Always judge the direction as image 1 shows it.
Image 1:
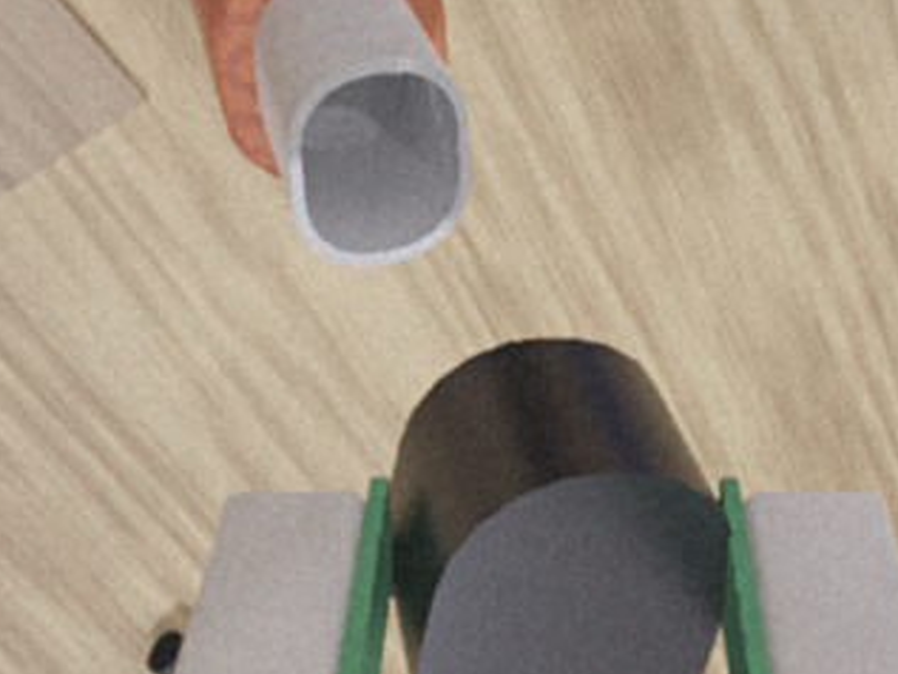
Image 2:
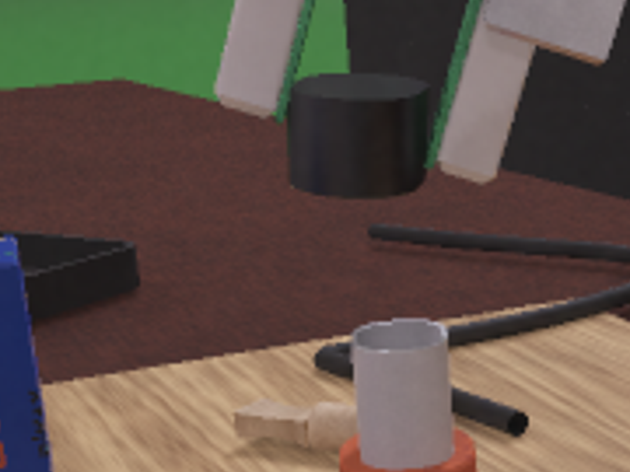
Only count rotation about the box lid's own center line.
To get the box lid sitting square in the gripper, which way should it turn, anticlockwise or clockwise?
anticlockwise
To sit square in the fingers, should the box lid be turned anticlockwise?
yes
